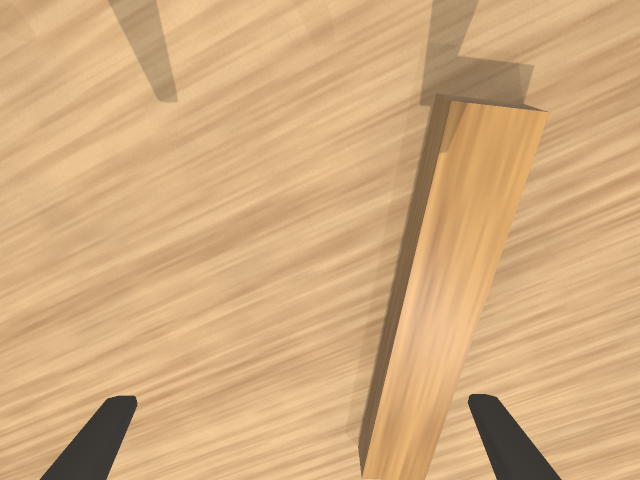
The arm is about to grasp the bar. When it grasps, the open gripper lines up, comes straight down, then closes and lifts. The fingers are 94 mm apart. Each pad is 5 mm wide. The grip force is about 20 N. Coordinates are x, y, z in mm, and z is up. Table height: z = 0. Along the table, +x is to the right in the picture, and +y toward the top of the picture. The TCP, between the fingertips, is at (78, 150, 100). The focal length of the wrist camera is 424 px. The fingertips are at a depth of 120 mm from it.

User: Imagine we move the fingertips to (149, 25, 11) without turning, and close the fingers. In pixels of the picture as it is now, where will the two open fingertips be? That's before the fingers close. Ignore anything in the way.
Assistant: (349, 437) and (504, 436)

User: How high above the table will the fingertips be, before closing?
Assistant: 11 mm

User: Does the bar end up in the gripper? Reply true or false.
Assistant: true
